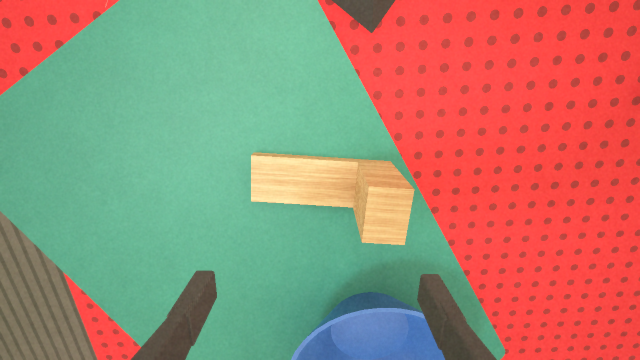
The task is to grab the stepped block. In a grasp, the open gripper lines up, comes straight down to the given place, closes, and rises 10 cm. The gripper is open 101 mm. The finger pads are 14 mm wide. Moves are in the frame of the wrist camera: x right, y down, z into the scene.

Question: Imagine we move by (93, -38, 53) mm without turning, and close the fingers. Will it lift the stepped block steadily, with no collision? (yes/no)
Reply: no

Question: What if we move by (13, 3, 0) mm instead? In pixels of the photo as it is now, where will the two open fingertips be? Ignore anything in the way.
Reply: (242, 290) and (444, 293)

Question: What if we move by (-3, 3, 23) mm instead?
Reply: (225, 275) and (400, 278)

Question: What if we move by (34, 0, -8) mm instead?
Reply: (282, 290) and (496, 293)

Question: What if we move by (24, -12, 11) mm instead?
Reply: (268, 254) and (456, 257)

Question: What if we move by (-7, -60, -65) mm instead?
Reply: (109, 153) and (468, 159)

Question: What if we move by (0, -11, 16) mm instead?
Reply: (226, 254) and (408, 256)

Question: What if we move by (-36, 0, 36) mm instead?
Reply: (177, 263) and (340, 266)

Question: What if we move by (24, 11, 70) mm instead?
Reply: (282, 265) and (420, 268)
